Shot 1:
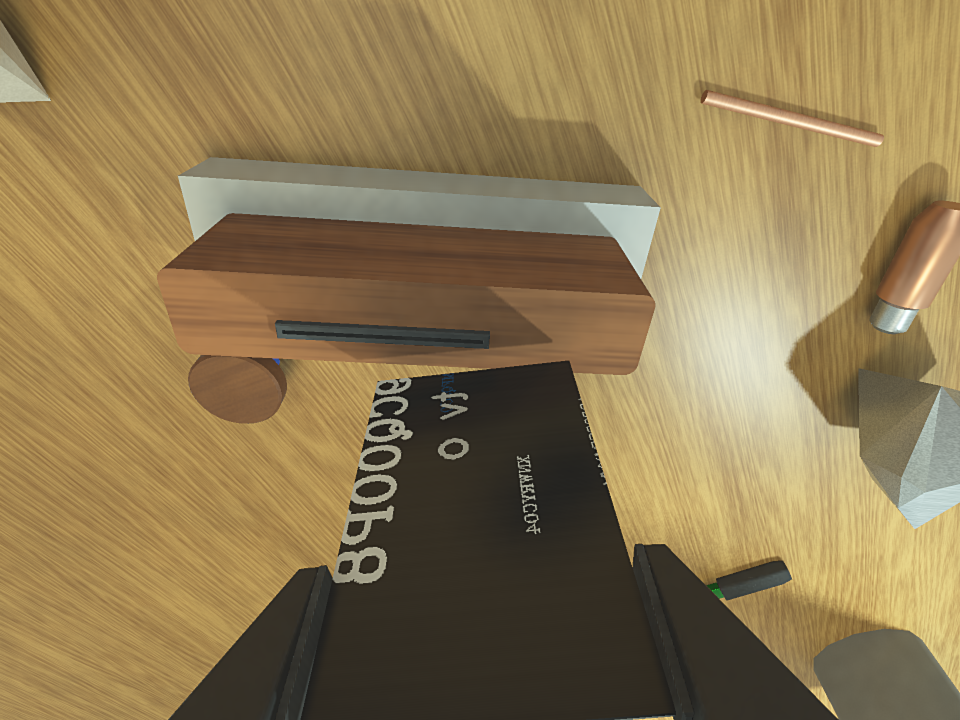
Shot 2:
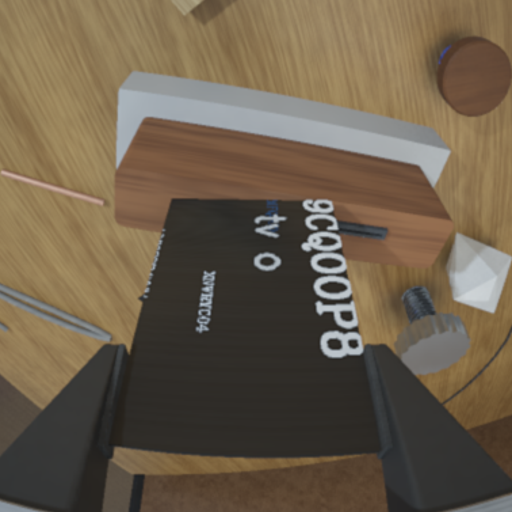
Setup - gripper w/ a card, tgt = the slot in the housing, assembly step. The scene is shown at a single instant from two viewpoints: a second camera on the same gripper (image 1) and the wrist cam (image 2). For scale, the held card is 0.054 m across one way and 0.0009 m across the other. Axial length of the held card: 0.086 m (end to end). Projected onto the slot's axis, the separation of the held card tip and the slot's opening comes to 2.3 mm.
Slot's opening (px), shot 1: (383, 337)
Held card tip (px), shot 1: (472, 371)
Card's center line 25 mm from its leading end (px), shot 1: (474, 432)
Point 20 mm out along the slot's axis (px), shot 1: (371, 381)
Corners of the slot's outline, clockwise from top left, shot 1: (285, 330), (479, 340), (479, 344), (286, 334)
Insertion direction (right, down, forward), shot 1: [-0.01, -0.57, 0.82]
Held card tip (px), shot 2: (251, 200)
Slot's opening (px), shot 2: (314, 225)
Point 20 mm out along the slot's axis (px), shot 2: (321, 264)
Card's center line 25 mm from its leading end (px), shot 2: (249, 250)
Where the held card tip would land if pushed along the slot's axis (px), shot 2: (251, 196)
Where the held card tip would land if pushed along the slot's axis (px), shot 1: (472, 366)
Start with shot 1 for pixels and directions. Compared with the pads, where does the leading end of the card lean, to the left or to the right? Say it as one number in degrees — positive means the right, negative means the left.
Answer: -2
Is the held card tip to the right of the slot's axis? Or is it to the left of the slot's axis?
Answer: Right
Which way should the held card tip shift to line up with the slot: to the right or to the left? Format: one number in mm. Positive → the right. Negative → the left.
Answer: -25
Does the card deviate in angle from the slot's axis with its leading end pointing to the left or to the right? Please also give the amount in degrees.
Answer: 1° left
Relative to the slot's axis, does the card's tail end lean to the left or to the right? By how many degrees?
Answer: 1° right
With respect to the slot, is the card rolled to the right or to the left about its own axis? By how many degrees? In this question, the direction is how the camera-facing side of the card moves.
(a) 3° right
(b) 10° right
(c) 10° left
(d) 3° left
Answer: c
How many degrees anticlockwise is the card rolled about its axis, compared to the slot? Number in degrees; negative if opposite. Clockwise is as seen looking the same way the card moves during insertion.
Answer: 10
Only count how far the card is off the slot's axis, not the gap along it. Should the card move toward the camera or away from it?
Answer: toward
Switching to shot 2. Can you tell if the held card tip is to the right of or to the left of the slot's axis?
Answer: Left
